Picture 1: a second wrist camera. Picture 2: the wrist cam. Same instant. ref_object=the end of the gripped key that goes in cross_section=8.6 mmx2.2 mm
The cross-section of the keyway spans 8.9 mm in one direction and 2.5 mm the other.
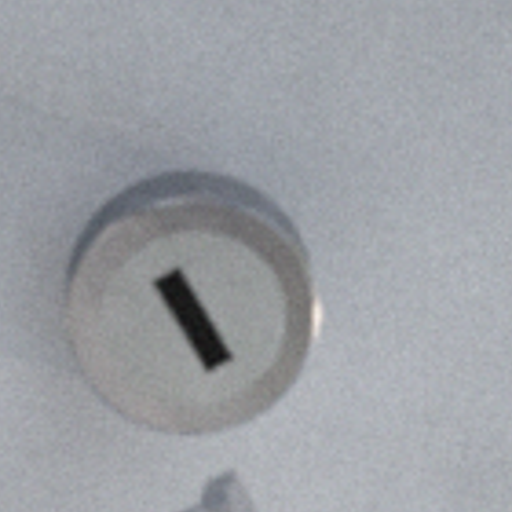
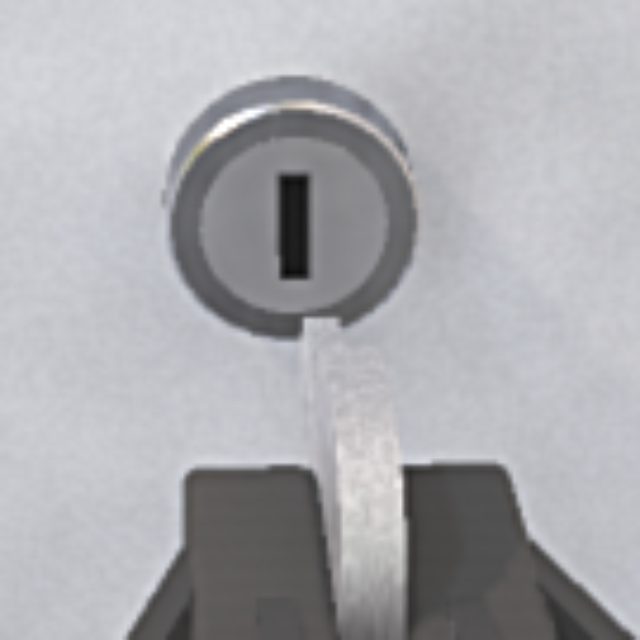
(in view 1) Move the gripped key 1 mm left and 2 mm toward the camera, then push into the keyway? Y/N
Yes. It's already straight, so go ahead.
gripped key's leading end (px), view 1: (228, 489)
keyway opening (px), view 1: (193, 320)
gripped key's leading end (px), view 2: (317, 358)
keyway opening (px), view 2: (294, 226)
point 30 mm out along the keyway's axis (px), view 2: (320, 396)
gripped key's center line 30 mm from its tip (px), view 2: (351, 580)
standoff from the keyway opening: 28 mm
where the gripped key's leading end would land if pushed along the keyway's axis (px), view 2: (293, 205)
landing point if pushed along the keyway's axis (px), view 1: (204, 338)
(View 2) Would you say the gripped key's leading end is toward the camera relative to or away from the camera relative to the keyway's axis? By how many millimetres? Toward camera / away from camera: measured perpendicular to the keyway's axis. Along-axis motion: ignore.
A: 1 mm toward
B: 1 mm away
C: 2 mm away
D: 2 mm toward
D
